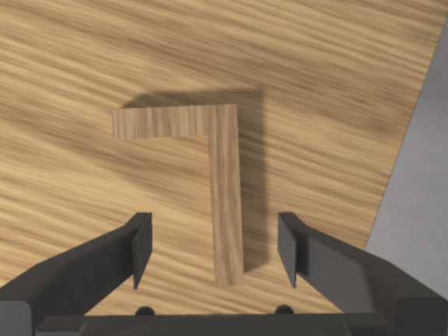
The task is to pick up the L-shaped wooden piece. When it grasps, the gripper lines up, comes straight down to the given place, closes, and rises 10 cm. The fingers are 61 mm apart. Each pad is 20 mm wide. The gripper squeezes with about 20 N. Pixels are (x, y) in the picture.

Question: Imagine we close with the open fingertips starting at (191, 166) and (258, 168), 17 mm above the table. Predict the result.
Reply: It's held firmly, and lifts cleanly.
